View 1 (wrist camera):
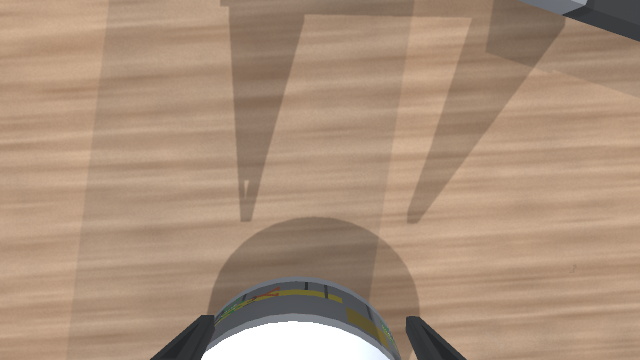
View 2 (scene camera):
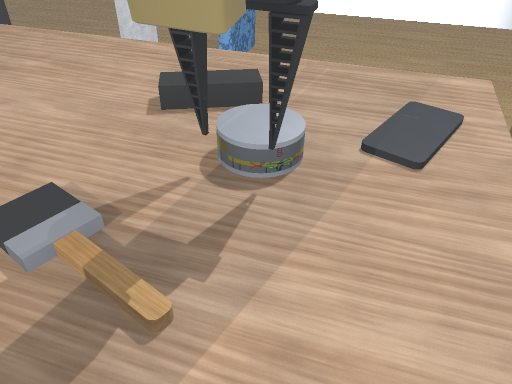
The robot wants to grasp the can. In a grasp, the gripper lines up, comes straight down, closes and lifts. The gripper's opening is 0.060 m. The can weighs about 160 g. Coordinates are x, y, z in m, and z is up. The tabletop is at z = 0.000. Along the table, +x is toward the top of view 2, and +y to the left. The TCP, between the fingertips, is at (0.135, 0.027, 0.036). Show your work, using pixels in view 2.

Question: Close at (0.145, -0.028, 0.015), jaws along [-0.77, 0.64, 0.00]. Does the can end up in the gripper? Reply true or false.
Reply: Open fingertips: (277, 169) and (315, 143)
Their height above the table: 0.015 m
Way in: clear.
The fingers overlap it by 0.020 m from their tips.
They meet a corner or a slope.
That's too steep for friction to hold.
Answer: false
